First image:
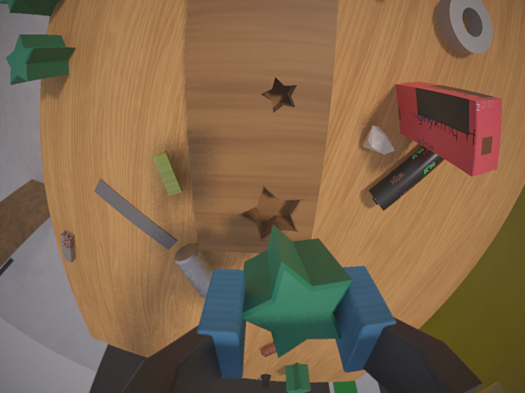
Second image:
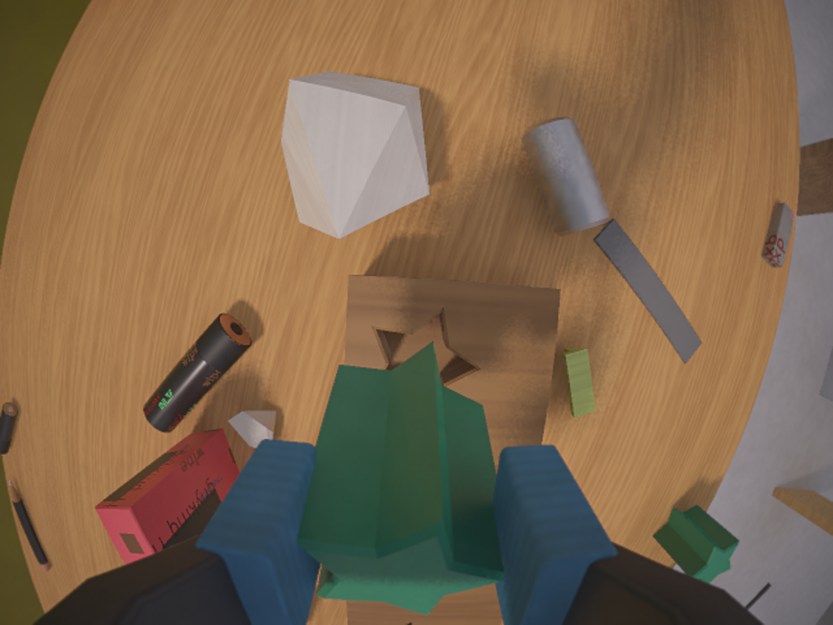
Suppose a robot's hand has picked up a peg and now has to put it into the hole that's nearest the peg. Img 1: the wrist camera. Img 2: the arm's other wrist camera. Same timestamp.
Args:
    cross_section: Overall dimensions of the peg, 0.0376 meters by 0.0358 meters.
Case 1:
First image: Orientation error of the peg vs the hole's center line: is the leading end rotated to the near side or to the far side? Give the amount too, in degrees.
far side, 21°

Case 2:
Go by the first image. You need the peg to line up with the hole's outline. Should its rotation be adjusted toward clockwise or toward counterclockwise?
It should be adjusted toward clockwise.

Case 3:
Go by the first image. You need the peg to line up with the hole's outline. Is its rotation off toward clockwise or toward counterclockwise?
It's off toward counterclockwise.

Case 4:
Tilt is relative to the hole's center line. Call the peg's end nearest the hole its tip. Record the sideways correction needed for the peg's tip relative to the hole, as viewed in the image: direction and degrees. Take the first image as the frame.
Right, 3°

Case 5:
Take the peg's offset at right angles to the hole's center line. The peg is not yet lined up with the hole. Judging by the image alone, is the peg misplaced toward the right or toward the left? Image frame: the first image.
Toward the right

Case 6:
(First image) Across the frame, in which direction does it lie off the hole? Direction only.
right
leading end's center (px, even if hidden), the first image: (285, 260)
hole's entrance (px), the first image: (272, 216)
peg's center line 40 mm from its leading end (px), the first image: (295, 302)
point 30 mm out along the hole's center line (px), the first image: (274, 246)
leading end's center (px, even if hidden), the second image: (405, 401)
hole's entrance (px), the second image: (420, 365)
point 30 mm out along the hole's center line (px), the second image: (422, 389)
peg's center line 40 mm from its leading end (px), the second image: (399, 537)
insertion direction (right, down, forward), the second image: [-0.01, -0.09, 1.00]
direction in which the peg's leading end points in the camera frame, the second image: [0.01, -0.45, 0.89]
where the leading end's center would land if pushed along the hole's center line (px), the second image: (407, 365)
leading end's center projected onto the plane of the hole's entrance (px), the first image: (280, 216)

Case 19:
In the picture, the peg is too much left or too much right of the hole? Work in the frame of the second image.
Too much left

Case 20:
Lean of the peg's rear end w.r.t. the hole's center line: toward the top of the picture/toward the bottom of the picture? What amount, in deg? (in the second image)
down, 21°

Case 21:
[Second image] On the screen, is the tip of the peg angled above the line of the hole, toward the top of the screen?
Yes
